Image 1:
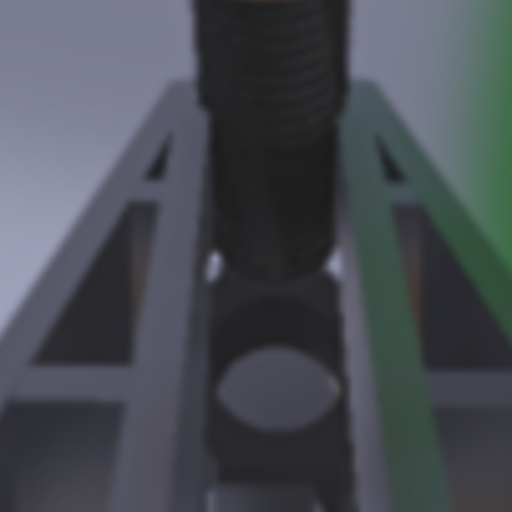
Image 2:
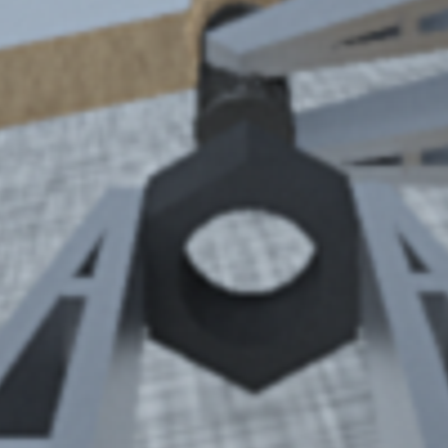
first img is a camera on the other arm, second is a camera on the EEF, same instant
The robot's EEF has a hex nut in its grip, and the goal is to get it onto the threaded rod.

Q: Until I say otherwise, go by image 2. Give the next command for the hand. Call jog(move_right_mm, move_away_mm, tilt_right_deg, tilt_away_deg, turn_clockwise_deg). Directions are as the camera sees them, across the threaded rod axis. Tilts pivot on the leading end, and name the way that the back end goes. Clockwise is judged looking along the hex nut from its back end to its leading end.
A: jog(-0.2, 0.0, 0, 0, 0)
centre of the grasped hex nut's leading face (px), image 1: (277, 360)
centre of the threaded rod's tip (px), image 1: (274, 226)
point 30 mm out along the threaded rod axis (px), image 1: (277, 399)
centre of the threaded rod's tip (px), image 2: (244, 141)
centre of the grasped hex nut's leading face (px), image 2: (249, 228)
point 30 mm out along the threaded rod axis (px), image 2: (248, 266)
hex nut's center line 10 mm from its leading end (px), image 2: (250, 279)
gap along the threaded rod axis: 22 mm
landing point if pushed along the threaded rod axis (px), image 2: (246, 141)
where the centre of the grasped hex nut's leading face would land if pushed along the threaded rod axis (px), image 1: (275, 228)

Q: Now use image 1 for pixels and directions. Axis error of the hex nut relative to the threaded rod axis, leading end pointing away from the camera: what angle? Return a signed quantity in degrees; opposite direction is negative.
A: -0.2
